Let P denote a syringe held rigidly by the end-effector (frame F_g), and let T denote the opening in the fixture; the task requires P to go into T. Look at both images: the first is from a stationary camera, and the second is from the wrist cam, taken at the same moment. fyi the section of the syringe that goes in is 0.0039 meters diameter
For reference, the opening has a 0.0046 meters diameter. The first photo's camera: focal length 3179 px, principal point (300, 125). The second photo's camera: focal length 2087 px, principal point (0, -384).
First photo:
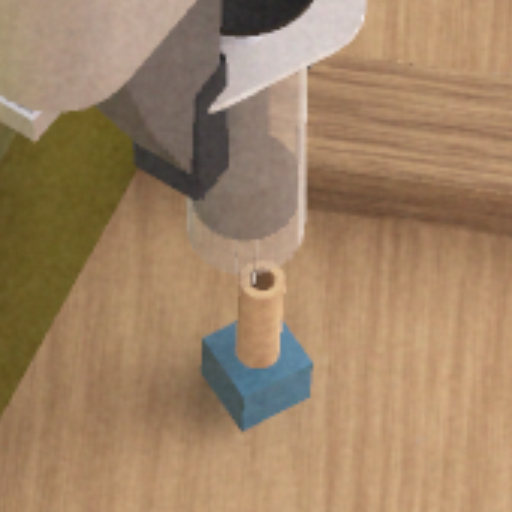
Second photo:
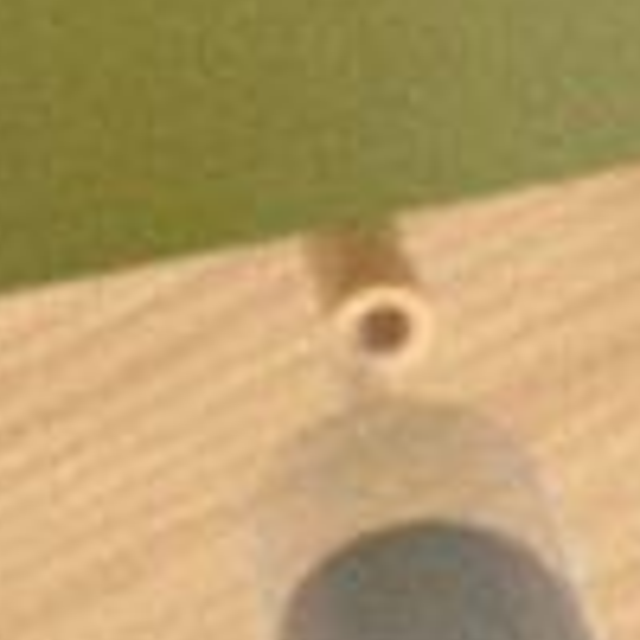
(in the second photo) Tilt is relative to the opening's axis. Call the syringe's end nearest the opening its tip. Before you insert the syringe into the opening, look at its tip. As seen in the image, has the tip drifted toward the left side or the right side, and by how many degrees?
The right side, 3 degrees

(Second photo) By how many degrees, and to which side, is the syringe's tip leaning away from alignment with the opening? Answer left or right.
3 degrees, right

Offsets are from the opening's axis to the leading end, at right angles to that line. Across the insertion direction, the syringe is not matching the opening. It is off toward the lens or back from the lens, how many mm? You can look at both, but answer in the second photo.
Toward the lens, 2.2 mm.

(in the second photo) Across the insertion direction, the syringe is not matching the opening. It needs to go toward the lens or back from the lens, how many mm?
Back from the lens, 2.2 mm.

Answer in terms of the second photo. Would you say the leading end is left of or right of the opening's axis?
left

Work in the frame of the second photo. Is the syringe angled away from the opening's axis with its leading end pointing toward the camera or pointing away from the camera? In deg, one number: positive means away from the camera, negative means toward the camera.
2
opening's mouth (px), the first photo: (262, 279)
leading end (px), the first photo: (246, 279)
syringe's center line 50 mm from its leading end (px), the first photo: (244, 120)
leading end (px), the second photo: (351, 341)
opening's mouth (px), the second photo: (383, 330)
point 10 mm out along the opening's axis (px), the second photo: (416, 424)
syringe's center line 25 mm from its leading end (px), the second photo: (416, 605)
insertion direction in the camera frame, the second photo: [-0.06, -0.32, 0.95]
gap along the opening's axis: 2.7 mm
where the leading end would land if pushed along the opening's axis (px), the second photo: (343, 318)
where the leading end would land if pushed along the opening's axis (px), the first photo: (246, 288)
